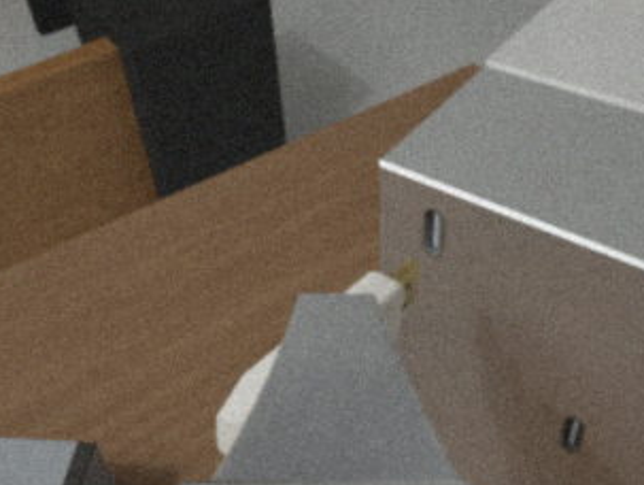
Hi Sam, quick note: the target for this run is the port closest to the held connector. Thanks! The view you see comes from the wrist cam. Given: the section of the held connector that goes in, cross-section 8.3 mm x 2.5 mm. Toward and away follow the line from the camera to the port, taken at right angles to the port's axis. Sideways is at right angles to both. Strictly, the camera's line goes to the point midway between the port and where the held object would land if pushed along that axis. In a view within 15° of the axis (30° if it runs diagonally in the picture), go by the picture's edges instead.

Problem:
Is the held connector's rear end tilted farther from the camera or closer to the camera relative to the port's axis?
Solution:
Closer

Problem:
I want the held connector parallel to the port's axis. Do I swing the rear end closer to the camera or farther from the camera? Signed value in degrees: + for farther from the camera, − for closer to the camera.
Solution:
8.1

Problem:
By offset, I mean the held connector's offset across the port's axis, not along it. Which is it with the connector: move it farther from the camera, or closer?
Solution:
Move it farther from the camera, 2.9 mm.

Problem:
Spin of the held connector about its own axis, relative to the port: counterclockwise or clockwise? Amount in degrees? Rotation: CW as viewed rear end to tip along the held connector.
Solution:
Clockwise, 1.8 degrees

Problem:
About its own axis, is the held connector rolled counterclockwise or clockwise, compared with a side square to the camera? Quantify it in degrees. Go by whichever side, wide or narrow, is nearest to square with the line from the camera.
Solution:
Counterclockwise, 30.5 degrees
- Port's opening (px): (433, 233)
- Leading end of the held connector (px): (411, 281)
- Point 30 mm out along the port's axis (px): (316, 352)
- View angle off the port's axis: 49.5 degrees
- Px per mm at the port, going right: 6.4
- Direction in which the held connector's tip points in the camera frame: [0.63, -0.52, 0.58]
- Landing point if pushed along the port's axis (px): (454, 236)
